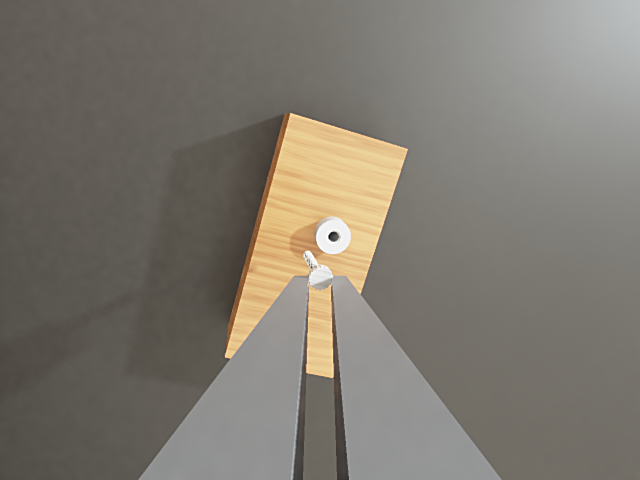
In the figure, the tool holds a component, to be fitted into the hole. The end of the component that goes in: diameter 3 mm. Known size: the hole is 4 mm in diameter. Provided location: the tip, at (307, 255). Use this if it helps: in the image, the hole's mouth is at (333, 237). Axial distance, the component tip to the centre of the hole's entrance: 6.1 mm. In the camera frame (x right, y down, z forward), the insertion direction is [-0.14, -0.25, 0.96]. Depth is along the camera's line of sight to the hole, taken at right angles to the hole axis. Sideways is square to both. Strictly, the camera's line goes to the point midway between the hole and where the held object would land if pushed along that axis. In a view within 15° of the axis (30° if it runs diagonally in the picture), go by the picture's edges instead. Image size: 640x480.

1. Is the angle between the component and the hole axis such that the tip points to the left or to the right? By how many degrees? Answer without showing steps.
Left, 2 deg

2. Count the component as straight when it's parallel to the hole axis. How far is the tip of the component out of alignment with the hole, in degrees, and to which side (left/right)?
2 degrees, left

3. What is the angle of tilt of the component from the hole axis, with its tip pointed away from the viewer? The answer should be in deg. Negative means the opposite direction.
-1

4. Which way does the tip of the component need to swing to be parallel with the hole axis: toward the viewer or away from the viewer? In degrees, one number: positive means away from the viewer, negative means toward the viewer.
1

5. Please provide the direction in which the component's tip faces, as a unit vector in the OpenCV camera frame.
[-0.19, -0.25, 0.95]

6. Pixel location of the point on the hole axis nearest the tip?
(336, 241)

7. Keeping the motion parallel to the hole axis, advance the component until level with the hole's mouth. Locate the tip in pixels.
(305, 250)
